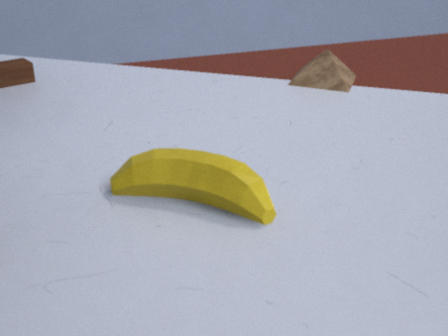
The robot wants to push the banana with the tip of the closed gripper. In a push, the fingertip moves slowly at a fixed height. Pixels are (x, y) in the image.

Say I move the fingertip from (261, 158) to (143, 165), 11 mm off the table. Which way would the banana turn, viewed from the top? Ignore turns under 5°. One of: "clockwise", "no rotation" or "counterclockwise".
counterclockwise
